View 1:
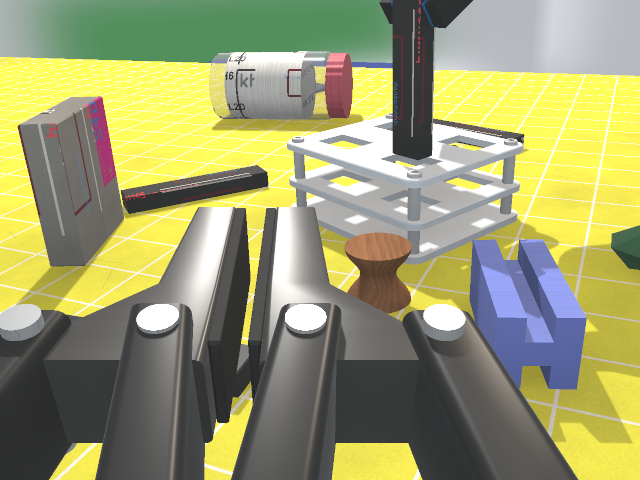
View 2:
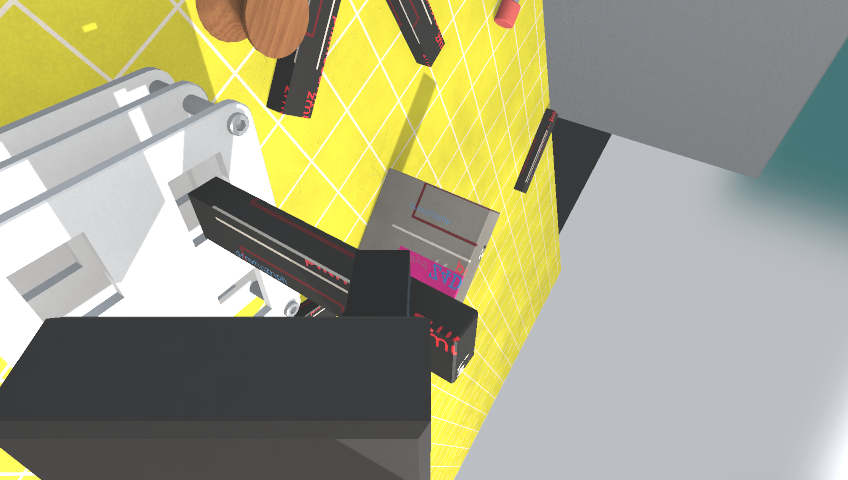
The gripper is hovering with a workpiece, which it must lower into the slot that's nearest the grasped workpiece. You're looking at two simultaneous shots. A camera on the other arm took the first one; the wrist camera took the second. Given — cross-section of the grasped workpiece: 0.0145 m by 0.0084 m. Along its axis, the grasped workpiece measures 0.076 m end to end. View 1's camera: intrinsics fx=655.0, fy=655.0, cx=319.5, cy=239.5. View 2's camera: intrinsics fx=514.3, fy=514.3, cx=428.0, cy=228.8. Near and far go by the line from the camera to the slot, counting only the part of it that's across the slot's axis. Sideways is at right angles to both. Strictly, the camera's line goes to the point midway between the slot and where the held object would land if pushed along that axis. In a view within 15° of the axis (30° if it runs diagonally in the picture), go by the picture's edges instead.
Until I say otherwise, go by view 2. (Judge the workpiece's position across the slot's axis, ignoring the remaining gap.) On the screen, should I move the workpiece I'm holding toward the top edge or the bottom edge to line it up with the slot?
top
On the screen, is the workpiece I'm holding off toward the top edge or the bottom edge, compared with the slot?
bottom
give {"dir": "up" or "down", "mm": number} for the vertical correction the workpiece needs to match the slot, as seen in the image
{"dir": "up", "mm": 1.2}
